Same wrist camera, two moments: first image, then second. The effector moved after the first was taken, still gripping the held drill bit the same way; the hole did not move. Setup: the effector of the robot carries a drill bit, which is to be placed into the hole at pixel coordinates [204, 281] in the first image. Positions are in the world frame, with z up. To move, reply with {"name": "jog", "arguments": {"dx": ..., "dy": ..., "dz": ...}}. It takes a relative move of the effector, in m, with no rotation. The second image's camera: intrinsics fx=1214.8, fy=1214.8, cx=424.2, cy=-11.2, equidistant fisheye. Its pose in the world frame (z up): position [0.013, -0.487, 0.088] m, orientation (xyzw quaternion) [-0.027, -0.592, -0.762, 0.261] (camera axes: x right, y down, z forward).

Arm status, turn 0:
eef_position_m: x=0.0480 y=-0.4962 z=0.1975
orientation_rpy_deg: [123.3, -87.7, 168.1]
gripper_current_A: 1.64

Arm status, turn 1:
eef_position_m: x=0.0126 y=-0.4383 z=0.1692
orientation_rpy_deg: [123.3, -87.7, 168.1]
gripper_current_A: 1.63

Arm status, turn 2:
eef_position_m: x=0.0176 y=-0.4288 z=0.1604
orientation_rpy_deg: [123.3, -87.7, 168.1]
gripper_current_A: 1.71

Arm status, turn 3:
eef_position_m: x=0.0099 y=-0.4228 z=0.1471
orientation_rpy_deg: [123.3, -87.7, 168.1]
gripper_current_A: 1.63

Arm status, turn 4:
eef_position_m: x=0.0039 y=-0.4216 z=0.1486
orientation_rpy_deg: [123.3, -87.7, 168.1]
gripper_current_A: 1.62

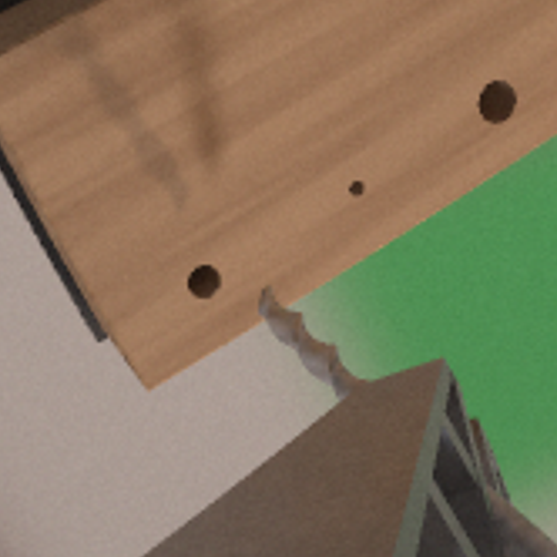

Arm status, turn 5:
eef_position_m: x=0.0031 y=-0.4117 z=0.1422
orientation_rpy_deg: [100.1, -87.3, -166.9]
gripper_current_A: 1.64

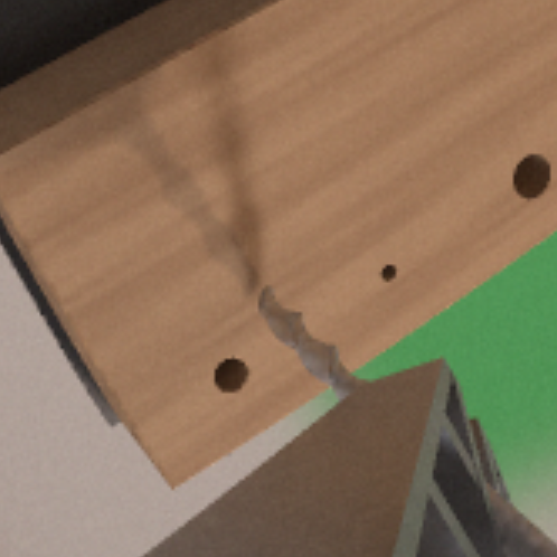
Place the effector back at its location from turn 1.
{"name": "jog", "arguments": {"dx": 0.0095, "dy": -0.0266, "dz": 0.0270}}
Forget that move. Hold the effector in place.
{"name": "jog", "arguments": {"dx": 0.0000, "dy": 0.0000, "dz": 0.0000}}
